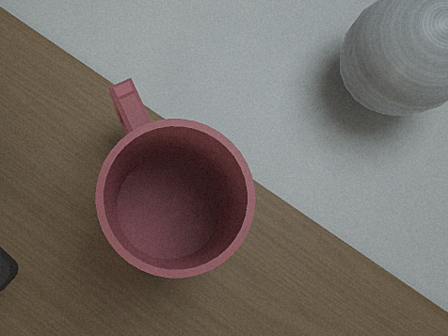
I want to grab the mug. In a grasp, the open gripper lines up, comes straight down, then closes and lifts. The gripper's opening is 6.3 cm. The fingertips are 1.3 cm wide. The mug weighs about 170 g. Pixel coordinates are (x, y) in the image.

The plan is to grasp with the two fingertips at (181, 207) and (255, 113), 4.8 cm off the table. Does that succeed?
Yes.
